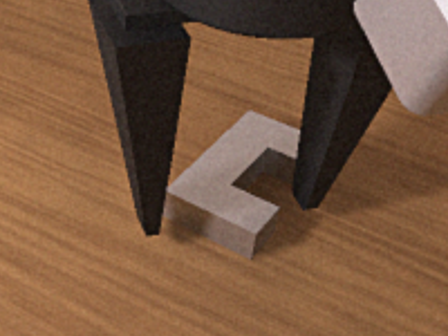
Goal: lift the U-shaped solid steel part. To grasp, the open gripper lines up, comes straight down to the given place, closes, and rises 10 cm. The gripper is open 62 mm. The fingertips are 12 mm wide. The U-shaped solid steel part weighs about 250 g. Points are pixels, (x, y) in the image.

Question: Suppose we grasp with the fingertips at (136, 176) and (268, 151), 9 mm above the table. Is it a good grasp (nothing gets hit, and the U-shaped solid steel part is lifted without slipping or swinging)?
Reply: No
